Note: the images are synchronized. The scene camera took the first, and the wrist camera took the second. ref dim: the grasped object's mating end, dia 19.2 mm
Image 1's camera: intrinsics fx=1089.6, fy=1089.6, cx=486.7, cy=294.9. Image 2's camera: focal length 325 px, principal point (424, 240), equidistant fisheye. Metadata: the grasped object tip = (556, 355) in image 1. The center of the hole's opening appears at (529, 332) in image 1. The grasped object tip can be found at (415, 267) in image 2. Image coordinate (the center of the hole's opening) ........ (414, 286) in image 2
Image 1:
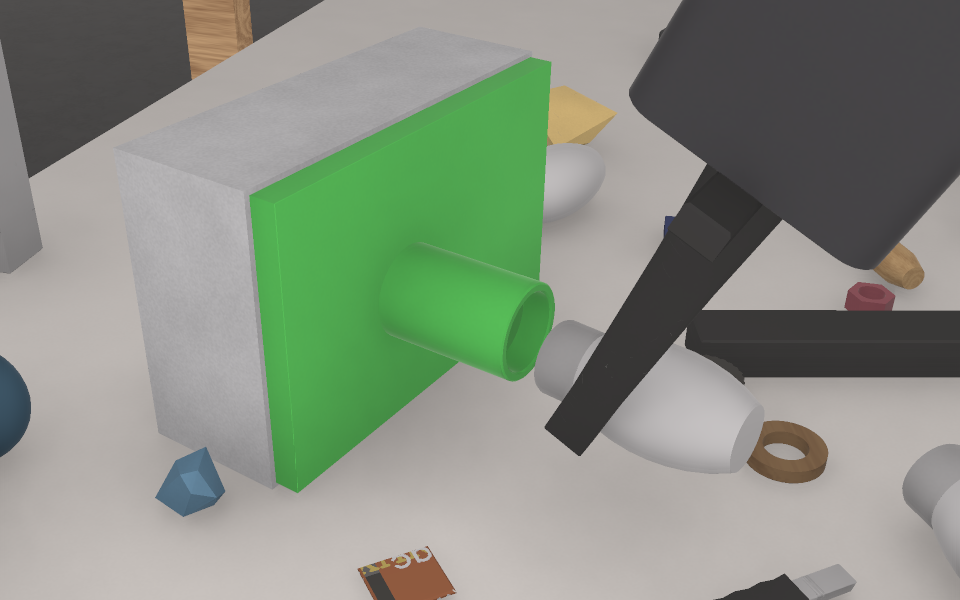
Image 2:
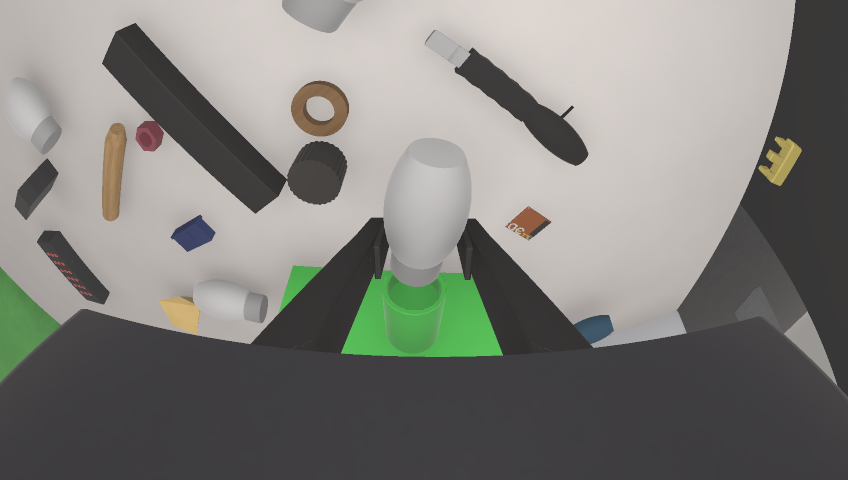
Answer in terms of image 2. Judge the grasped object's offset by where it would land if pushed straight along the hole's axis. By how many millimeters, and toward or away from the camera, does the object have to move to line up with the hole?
3.7 mm toward the camera.
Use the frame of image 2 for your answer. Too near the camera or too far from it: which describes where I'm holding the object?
Too far from it.
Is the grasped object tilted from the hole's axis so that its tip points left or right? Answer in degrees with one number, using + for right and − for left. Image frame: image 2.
-5
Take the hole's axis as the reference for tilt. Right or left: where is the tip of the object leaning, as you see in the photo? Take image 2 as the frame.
left
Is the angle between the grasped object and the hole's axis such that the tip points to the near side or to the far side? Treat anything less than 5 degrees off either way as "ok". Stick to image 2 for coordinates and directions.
ok
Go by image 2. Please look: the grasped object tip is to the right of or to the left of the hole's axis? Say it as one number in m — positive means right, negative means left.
0.0000
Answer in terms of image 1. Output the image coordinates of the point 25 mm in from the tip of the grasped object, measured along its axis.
(644, 394)
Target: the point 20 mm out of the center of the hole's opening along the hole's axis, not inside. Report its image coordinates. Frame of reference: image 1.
(602, 358)
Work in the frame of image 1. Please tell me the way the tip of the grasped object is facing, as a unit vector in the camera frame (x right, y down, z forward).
[-0.79, -0.33, 0.52]
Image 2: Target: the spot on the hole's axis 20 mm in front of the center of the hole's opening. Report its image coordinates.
(415, 253)
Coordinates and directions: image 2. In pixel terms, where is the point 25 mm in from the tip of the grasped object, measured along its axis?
(424, 220)
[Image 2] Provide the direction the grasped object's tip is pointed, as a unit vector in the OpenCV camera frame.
[-0.14, 0.68, 0.72]
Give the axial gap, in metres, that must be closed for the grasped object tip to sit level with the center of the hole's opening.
0.0078 m
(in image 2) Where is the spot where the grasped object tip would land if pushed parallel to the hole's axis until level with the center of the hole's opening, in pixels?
(414, 279)
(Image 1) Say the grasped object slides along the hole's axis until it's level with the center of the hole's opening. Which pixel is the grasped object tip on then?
(528, 345)
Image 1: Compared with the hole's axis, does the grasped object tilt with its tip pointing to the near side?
no
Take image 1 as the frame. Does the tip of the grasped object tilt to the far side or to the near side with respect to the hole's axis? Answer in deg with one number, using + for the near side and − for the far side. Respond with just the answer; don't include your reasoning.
-4
